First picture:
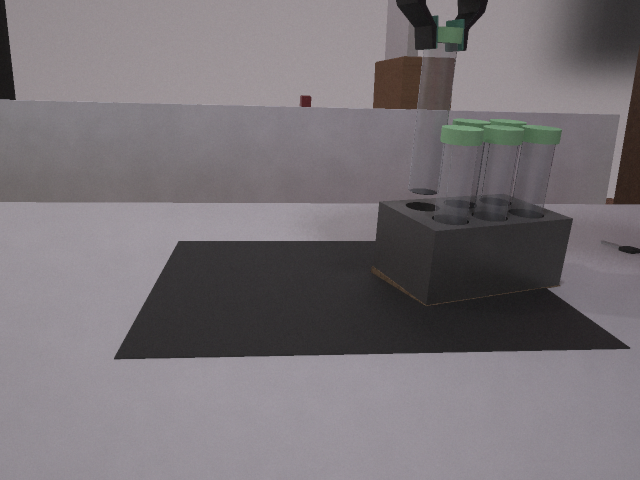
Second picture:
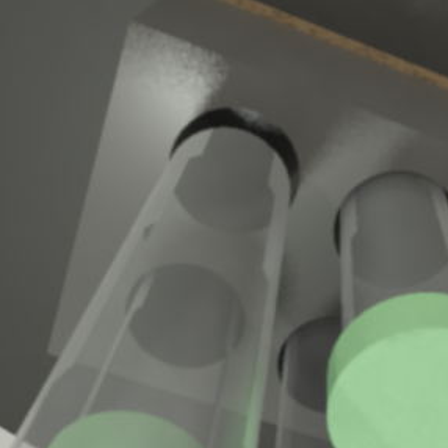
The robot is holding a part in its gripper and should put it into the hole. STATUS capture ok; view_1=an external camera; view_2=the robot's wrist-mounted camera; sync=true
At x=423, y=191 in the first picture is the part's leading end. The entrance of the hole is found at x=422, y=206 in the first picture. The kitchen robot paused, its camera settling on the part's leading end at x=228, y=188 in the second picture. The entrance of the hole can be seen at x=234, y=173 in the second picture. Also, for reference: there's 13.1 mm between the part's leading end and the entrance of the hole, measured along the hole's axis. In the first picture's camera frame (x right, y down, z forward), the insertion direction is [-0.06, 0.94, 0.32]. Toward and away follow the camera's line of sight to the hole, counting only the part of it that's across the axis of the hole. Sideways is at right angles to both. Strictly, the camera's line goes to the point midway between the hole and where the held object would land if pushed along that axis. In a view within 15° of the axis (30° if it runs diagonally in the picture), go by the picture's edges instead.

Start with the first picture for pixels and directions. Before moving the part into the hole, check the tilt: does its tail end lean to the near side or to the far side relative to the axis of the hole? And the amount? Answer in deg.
0°
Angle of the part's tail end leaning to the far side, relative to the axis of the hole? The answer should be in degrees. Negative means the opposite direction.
0
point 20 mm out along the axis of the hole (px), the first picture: x=425, y=184
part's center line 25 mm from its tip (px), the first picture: x=426, y=162
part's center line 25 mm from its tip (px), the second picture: x=212, y=234
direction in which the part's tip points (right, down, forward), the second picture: [0.01, -0.49, 0.87]
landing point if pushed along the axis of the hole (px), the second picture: x=234, y=168
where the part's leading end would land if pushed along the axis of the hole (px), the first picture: x=421, y=206
